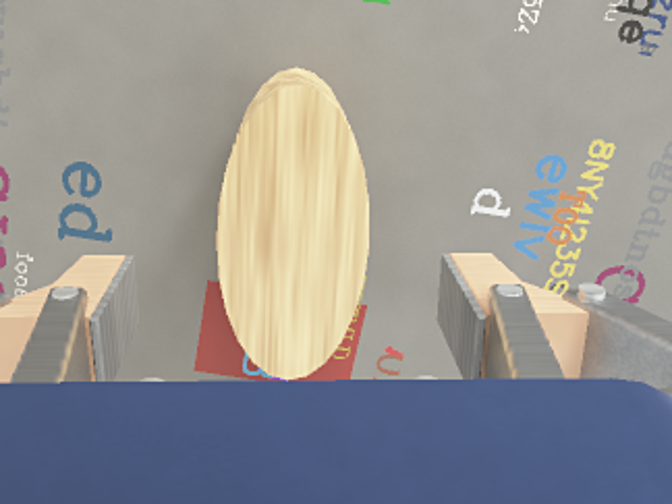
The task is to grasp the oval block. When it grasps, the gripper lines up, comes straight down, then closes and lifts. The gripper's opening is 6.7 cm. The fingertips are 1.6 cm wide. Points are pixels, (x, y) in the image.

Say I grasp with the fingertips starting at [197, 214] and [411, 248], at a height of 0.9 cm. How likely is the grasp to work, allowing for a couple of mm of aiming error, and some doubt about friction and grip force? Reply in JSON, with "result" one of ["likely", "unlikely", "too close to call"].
{"result": "likely"}
